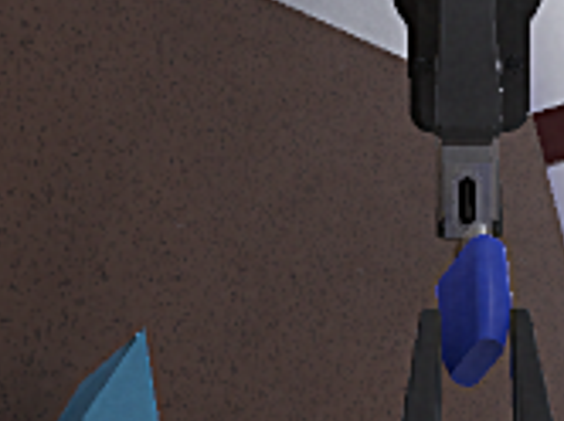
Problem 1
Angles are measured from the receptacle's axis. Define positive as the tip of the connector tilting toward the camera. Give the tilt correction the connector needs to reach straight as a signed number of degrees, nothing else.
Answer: -13

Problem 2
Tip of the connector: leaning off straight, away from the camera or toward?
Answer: Toward

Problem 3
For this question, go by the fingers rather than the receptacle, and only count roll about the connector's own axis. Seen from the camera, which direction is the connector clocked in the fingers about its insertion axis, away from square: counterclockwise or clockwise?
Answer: clockwise

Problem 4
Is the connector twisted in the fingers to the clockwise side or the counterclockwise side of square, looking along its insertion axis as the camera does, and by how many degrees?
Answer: the clockwise side, 32 degrees

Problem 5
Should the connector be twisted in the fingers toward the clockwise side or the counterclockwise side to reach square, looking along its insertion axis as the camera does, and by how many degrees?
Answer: the counterclockwise side, 32 degrees

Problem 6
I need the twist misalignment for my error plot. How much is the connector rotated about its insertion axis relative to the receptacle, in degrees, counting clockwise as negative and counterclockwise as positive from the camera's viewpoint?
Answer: -32°

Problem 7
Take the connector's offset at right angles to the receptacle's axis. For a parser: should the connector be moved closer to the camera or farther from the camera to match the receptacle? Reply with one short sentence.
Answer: It should be moved closer to the camera.

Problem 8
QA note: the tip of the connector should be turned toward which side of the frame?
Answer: Right

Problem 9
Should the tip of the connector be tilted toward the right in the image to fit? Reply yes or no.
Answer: yes
